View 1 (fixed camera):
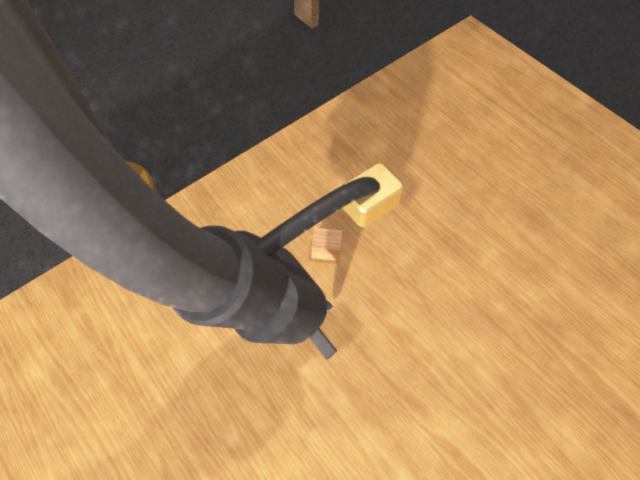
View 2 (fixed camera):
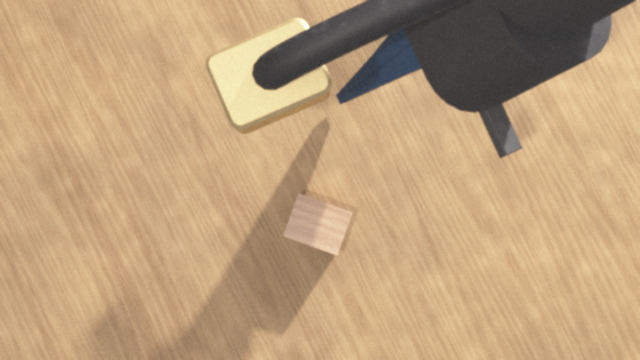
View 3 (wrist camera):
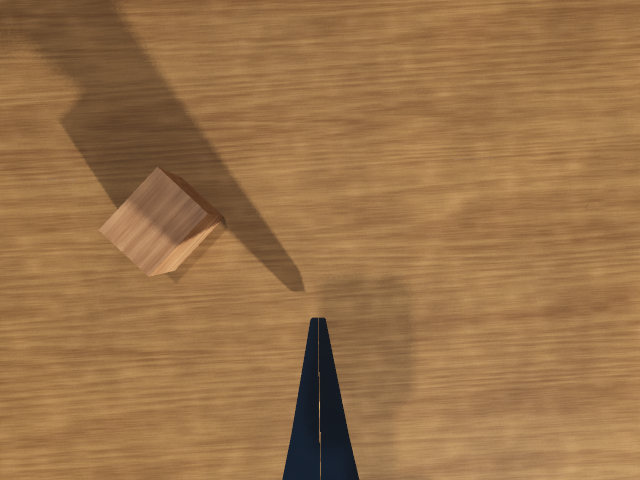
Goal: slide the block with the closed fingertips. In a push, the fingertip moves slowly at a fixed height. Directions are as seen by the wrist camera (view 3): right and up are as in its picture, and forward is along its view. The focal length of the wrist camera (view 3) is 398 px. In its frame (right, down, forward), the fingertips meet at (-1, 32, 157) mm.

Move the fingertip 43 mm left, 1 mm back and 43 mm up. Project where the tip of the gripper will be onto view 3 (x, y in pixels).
(208, 212)

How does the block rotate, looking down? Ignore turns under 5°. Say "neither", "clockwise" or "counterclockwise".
counterclockwise
